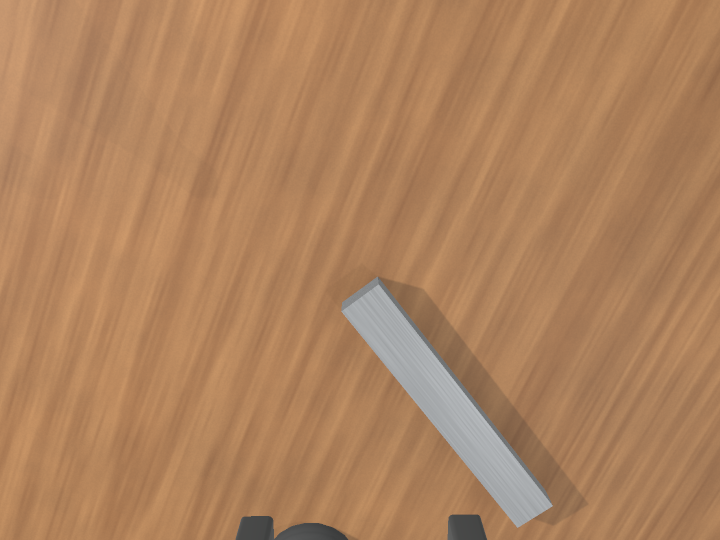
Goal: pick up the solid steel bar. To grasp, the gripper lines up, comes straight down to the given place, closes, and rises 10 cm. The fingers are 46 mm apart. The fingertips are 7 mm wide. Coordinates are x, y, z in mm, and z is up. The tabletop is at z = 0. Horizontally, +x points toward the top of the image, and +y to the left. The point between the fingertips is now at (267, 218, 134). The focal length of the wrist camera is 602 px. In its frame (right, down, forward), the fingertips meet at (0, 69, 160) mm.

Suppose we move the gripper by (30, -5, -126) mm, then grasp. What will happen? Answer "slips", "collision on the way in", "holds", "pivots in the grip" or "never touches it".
slips
